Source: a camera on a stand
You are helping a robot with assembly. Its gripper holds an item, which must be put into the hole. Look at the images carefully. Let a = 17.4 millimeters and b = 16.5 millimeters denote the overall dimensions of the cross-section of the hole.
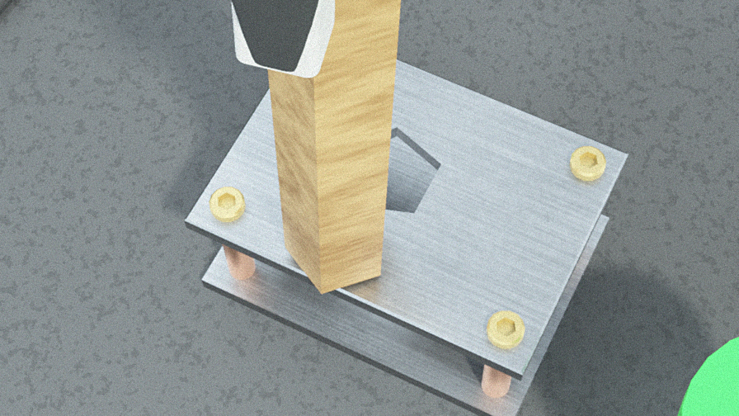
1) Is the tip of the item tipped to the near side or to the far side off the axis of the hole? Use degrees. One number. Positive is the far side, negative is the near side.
4
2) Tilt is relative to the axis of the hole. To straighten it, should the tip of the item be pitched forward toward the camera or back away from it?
The tip should be pitched forward toward the camera.
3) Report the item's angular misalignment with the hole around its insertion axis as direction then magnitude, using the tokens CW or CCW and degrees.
CCW 28
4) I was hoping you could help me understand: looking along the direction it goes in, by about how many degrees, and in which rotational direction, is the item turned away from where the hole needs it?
28° counterclockwise
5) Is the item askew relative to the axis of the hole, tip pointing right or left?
left
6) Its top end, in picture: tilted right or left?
right
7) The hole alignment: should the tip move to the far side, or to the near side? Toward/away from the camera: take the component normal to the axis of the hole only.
far side
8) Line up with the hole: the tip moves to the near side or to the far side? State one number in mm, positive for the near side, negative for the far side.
-14.8
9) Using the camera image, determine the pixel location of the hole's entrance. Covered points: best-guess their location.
(389, 171)
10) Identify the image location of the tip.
(337, 249)
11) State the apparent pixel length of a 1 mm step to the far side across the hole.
5.1
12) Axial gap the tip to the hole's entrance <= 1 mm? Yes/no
yes
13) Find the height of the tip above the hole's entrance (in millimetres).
0.7
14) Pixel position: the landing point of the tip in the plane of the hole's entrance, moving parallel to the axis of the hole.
(337, 251)
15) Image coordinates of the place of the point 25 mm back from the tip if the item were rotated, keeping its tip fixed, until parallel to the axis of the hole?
(331, 176)
